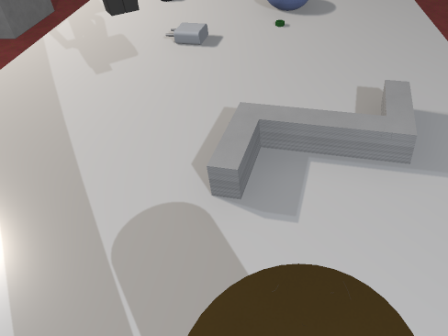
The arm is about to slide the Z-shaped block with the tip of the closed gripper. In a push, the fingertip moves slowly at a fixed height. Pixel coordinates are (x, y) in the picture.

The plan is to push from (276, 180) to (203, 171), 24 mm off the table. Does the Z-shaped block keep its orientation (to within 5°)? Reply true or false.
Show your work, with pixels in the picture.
In the picture, it goes mostly left.
The center of mass is at (322, 132). Projected to the push's height, it's at (322, 125).
The push's line passes below the center of mass.
Pushing left, below the center of mass, turns it clockwise.
Answer: false
